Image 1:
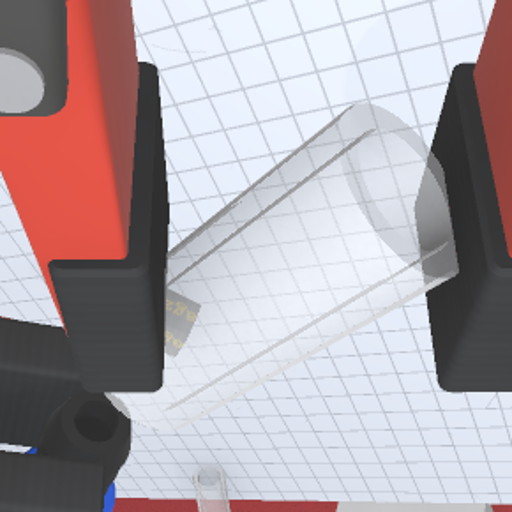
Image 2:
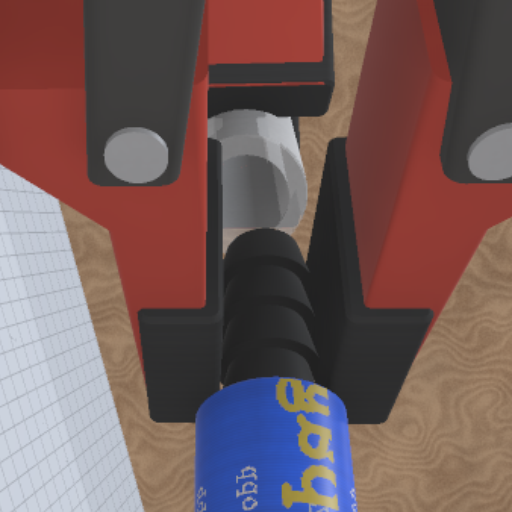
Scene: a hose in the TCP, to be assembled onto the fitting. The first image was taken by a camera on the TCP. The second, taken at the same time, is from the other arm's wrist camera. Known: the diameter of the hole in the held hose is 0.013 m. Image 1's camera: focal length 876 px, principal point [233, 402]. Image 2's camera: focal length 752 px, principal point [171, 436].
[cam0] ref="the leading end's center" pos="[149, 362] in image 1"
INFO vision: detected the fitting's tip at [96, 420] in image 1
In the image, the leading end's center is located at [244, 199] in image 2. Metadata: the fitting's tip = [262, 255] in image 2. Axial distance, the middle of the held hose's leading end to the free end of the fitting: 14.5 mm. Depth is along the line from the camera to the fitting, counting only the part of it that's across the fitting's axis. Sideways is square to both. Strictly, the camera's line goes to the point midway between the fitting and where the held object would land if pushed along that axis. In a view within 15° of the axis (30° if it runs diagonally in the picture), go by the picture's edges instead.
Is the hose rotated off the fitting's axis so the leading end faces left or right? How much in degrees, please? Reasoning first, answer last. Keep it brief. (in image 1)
Leading end at [149, 362]
30 mm back along its center line: [318, 248]
If it were straight, that would be at [229, 213]
The difference has a component of 96.8 px right
At about 10.01 px/mm, that's 96.8 / 10.01 = 9.7 mm
Its rear end leans asin(9.7 / 30) = 19° that way, so its leading end points left
Final answer: 19° left
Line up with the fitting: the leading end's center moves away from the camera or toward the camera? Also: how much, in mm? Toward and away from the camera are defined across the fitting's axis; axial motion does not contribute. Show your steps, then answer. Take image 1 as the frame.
Image 1: leading end at [149, 362], fitting at [96, 420]
Image 2: leading end at [244, 199], fitting at [262, 255]
Let g be the gap along the axis, d the offset away from image 1's camera, and s the offset to the right in image 1
s ≈ 2.5 mm
In image 1 it looks 9.4 mm out along the axis: 0.47 g + 0.88 d - 0.02 s = 9.4
In image 2 it looks 8.3 mm out along the axis: 0.72 g - 0.18 d - 0.67 s = 8.3
Solving: g = 14.6 mm, d = 2.9 mm
Final answer: 2.9 mm toward
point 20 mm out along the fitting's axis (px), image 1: [132, 348]
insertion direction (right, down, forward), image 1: [-0.34, 0.44, 0.83]
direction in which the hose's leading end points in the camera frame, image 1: [-0.64, 0.36, 0.68]
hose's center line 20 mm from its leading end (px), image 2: [241, 152]
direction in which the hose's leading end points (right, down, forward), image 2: [-0.04, 0.64, -0.77]
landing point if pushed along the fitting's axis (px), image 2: [247, 273]
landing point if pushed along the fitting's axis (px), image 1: [121, 412]
